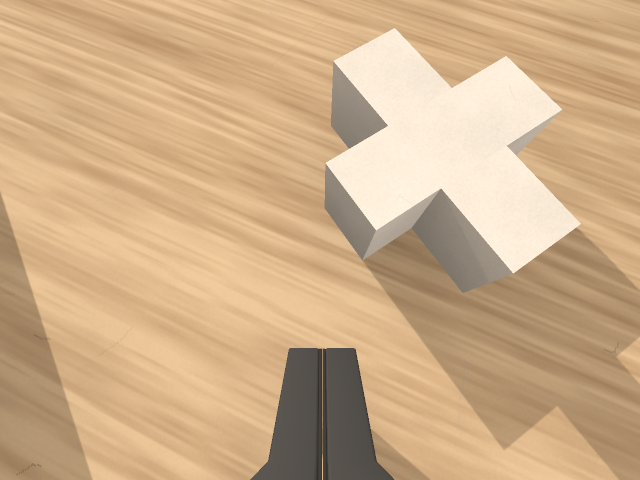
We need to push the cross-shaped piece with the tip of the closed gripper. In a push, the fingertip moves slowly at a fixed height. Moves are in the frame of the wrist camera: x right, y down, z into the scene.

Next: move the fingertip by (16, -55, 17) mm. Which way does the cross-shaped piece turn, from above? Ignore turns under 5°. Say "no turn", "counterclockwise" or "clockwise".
clockwise

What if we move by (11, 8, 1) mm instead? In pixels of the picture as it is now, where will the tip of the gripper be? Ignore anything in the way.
(358, 401)

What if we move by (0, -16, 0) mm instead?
(322, 320)
